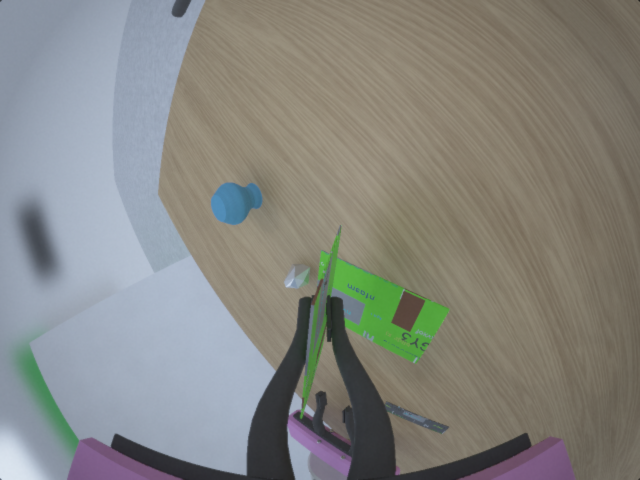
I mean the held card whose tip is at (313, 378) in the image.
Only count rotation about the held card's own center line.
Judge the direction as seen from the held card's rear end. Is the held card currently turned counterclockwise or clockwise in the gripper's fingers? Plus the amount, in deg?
clockwise, 12°
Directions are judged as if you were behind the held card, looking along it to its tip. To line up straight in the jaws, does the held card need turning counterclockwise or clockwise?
counterclockwise
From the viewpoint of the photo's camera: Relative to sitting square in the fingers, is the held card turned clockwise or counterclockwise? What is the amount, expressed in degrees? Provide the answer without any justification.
clockwise, 12°
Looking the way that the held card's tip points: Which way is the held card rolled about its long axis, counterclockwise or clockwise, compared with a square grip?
clockwise
